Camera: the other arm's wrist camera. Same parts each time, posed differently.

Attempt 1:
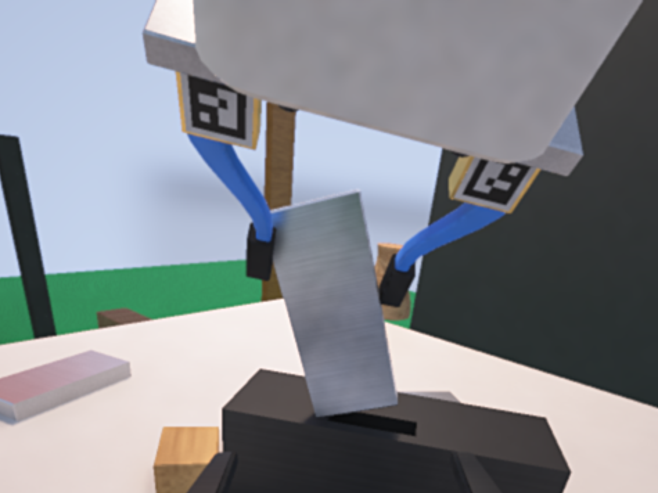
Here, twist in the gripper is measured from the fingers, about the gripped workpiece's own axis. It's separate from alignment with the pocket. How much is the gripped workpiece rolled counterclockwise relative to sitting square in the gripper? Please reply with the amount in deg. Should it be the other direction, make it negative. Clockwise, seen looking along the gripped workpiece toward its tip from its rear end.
-10

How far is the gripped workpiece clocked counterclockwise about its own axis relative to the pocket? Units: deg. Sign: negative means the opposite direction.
4

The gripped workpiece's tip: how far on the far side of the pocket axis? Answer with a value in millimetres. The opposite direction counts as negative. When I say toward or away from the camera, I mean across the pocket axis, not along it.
0.4

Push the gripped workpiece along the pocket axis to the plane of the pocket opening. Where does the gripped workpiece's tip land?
[356, 418]

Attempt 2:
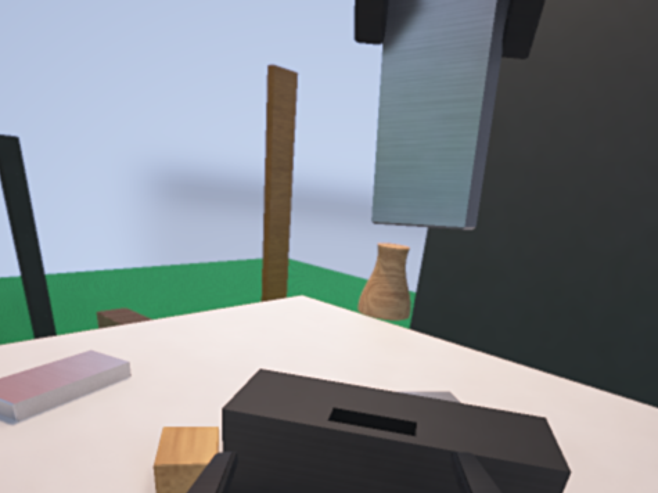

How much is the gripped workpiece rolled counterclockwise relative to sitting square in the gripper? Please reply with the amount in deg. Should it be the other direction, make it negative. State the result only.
-24

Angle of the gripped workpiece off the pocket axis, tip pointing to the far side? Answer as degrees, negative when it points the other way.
-3

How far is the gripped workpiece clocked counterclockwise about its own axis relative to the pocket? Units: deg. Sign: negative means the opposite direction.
-24

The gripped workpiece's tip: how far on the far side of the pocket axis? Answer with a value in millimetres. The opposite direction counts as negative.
-0.8

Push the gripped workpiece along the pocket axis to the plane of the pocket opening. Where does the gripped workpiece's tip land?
[387, 424]

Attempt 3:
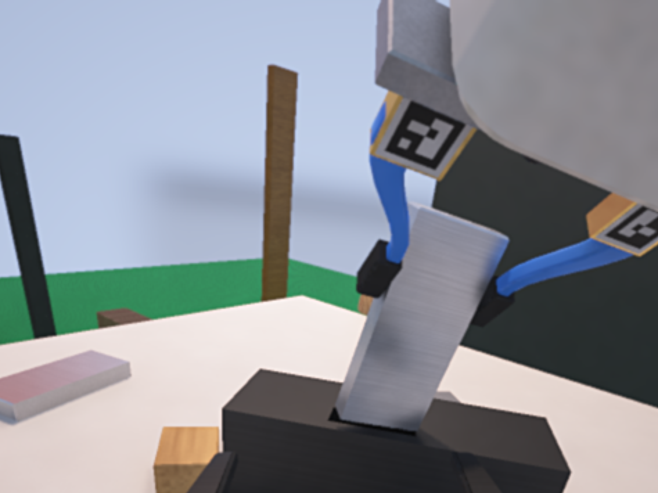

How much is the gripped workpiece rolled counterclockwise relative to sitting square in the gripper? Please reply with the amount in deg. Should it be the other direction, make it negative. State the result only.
2

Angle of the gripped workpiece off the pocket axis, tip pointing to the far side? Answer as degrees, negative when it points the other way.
1

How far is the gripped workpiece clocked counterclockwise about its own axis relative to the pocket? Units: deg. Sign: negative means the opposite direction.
23

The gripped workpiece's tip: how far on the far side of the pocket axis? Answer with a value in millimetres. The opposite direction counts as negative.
-4.5

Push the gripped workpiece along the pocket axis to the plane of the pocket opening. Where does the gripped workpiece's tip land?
[374, 427]

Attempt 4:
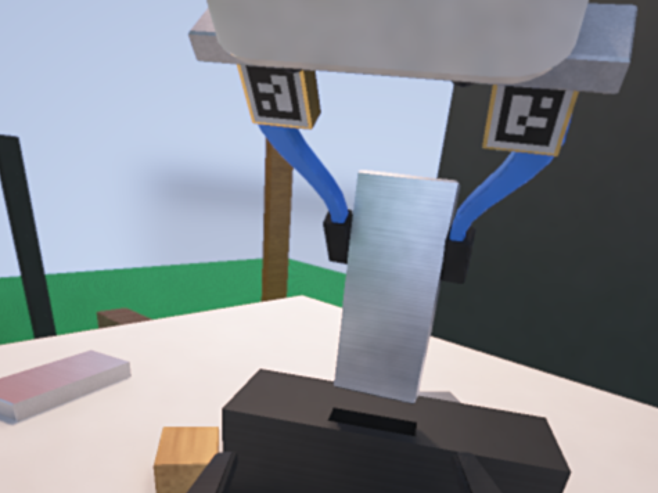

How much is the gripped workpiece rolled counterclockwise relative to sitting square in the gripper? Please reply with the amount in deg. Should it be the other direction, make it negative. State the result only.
0

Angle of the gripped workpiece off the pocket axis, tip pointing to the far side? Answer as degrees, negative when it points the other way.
-3

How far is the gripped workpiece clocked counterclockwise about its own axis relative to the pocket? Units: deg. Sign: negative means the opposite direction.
-8

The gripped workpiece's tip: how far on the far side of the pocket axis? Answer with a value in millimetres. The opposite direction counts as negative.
2.5

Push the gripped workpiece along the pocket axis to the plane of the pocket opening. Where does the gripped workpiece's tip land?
[371, 418]

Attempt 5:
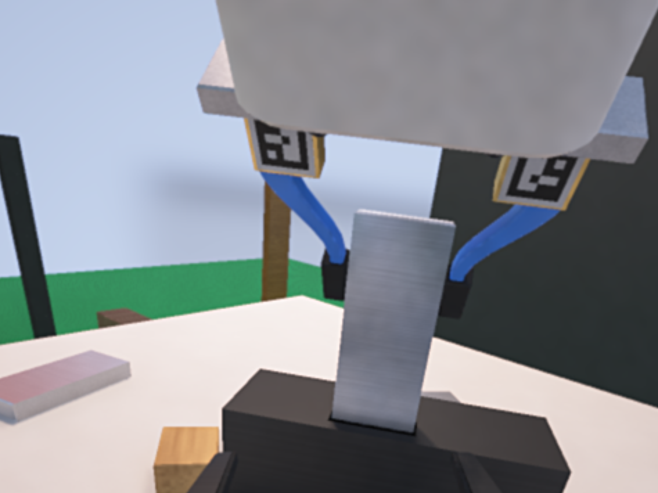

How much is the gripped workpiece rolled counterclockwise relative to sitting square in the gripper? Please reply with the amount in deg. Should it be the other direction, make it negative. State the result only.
0

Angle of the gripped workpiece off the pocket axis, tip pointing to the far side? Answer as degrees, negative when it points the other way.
0

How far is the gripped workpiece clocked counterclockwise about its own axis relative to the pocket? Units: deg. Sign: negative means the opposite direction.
0

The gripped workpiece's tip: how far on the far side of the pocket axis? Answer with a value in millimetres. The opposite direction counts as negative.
0.0

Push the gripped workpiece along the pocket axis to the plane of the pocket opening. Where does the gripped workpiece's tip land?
[373, 421]

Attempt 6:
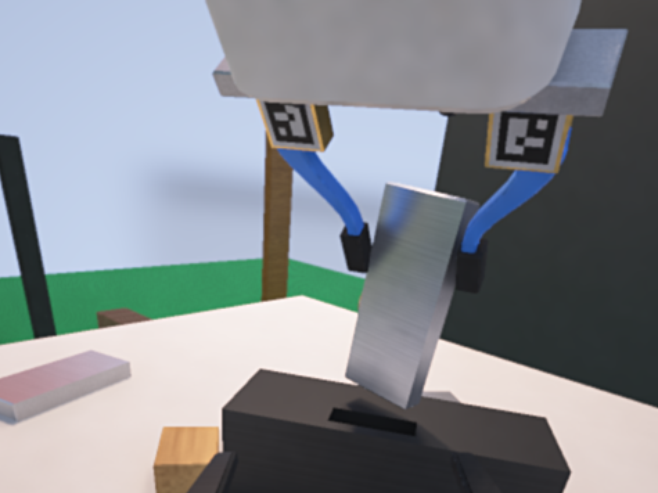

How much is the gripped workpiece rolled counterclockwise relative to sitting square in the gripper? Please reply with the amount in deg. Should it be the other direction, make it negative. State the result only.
-17

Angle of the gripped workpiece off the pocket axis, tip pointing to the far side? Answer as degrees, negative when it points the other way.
0

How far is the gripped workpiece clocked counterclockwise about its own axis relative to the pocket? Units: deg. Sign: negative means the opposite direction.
-32

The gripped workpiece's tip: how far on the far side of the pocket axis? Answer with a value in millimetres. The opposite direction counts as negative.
11.2

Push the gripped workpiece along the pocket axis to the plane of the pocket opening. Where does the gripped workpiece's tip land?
[377, 409]

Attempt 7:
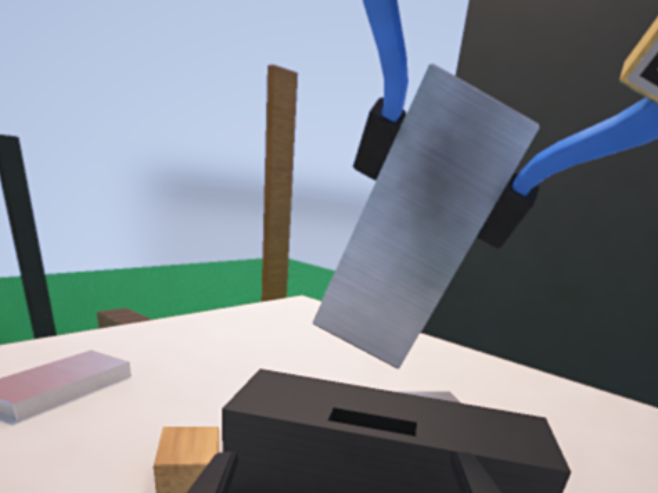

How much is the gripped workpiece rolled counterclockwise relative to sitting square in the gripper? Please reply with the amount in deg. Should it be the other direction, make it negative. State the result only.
0

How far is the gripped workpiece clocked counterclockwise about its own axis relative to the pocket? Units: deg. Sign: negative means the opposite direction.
0

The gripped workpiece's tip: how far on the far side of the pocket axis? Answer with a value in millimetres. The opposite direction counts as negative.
-14.3

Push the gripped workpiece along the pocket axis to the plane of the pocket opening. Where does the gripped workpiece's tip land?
[345, 436]

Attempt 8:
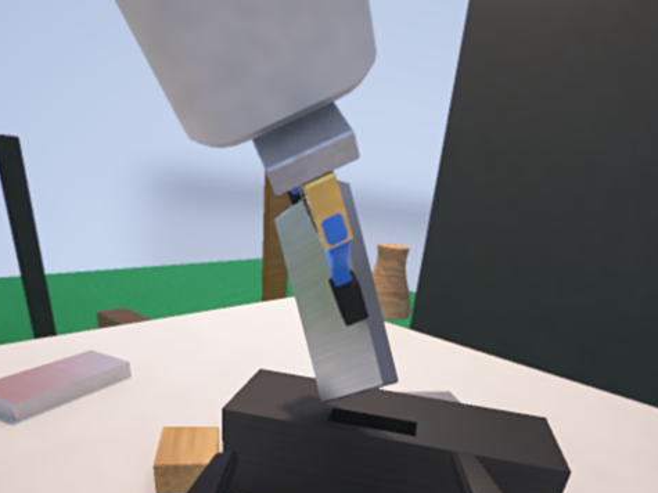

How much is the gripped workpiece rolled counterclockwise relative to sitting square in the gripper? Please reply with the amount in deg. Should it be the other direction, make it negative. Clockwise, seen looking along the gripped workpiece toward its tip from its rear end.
35

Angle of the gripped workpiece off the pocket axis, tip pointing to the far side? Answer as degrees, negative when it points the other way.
-25

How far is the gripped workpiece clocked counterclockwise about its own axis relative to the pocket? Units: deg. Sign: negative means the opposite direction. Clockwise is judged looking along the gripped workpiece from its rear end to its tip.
-31

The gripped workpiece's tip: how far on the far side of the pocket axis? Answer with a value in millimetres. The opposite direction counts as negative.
-1.3

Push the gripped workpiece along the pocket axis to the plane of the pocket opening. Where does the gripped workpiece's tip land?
[355, 420]
